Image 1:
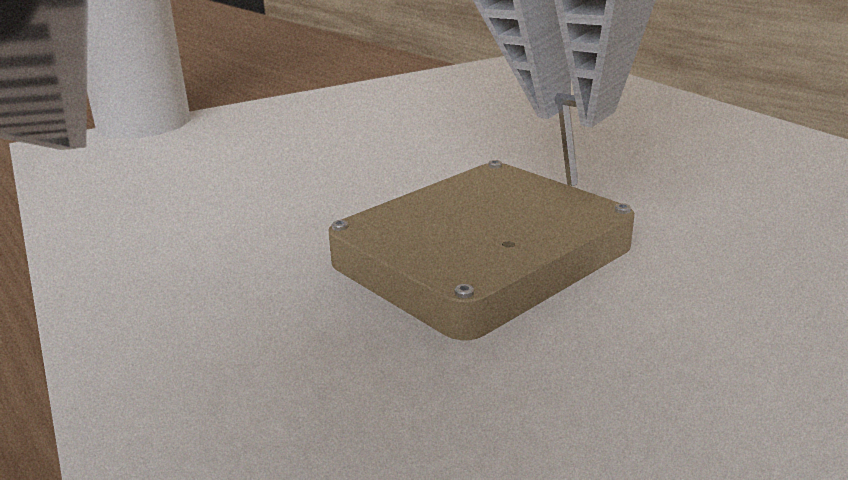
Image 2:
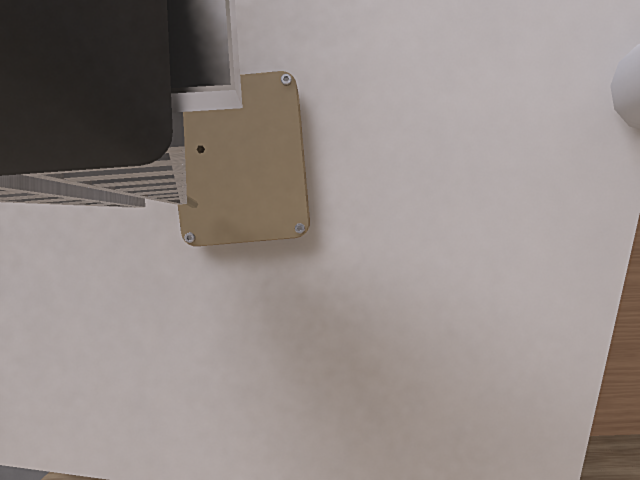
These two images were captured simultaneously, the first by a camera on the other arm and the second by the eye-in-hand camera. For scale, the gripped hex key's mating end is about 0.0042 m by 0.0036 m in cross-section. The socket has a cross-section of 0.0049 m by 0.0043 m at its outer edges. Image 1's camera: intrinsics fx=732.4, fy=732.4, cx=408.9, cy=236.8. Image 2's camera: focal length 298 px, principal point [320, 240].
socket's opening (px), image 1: [508, 244]
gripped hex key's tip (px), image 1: [572, 183]
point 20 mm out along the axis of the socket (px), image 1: [510, 189]
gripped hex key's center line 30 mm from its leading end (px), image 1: [563, 104]
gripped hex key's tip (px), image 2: [194, 204]
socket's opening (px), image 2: [200, 149]
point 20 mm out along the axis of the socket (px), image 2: [184, 140]
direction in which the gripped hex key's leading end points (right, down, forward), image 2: [-0.05, 0.10, 0.99]
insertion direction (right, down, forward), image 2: [0.01, -0.08, 1.00]
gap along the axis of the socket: 13 mm
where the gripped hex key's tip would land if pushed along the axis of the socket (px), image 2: [204, 205]
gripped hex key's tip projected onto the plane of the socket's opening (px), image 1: [570, 217]
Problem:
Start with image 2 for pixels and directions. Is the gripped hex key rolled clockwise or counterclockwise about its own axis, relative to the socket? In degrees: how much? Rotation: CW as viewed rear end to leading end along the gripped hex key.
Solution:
Hard to tell from this view: probably between 25° clockwise and 6° counterclockwise. I'd look again from closer, or from another side.
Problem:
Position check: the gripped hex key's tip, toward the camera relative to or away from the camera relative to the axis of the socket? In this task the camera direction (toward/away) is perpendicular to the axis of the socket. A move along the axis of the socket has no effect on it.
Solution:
toward
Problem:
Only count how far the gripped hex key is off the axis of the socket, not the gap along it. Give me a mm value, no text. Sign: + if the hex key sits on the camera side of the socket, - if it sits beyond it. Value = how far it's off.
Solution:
10
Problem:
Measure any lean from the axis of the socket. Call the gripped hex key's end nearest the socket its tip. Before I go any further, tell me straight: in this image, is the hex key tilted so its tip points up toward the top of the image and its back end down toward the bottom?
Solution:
No
